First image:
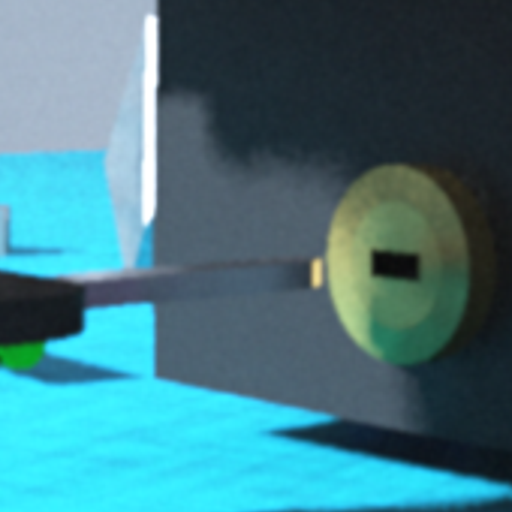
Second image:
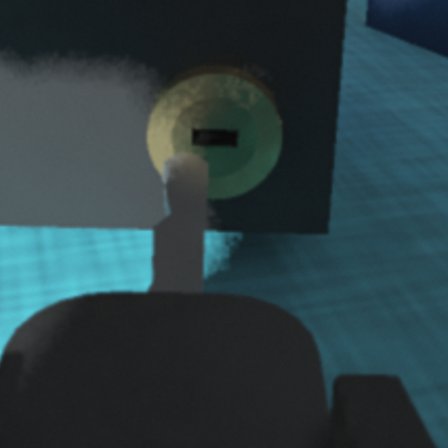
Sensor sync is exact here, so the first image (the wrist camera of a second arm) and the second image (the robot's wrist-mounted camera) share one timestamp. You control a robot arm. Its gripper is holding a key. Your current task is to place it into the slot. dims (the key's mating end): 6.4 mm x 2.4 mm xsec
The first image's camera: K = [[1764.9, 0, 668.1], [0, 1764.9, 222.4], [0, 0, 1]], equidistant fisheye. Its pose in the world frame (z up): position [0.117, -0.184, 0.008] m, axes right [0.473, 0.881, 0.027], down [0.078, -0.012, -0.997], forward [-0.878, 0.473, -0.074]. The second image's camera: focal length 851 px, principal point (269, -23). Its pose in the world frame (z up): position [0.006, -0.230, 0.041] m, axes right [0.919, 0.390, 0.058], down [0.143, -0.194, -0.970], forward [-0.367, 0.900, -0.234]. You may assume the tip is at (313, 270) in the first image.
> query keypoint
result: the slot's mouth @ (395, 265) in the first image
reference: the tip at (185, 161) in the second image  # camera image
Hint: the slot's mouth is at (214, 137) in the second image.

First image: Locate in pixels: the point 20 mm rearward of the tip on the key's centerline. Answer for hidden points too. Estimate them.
(145, 284)
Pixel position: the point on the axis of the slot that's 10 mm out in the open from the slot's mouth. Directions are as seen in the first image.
(318, 272)
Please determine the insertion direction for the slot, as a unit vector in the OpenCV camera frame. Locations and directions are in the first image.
[0.59, -0.04, 0.81]
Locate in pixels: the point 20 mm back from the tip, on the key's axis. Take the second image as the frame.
(176, 241)
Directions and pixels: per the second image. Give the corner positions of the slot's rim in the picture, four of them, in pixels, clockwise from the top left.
(191, 128), (238, 129), (237, 147), (191, 145)
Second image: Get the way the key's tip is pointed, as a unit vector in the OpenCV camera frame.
[-0.05, -0.24, 0.97]
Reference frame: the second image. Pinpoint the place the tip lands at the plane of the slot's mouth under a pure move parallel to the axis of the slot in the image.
(187, 139)
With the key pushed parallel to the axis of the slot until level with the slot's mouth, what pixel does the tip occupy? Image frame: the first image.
(367, 265)
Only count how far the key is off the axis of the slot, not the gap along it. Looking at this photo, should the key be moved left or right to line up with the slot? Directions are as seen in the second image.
It should be moved right.
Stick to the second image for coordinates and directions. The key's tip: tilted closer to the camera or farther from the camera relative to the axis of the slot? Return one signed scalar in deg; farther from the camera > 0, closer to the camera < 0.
0
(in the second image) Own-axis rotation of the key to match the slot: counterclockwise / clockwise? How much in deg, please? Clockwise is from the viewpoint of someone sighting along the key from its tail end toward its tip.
0 degrees
